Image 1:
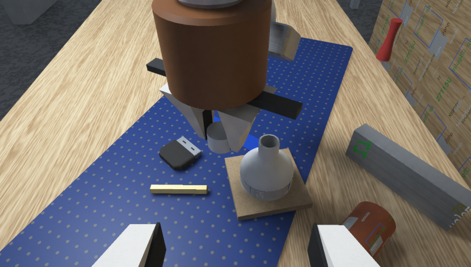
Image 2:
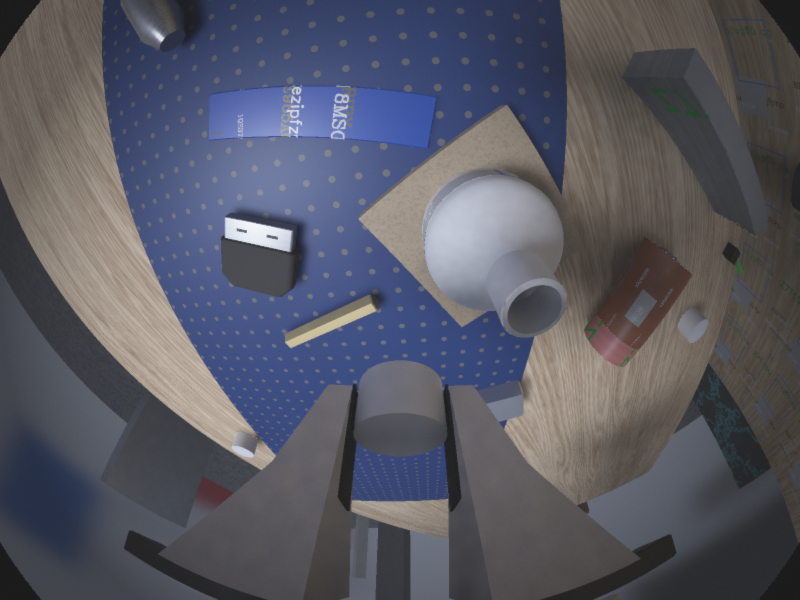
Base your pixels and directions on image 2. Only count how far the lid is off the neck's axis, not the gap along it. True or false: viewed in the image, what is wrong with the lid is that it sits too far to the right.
False
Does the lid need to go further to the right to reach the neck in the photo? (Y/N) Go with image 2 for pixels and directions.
Y
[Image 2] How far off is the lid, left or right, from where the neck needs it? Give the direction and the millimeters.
38 mm left
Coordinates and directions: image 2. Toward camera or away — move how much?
13 mm toward the camera.
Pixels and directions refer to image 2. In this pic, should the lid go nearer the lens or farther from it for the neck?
Nearer
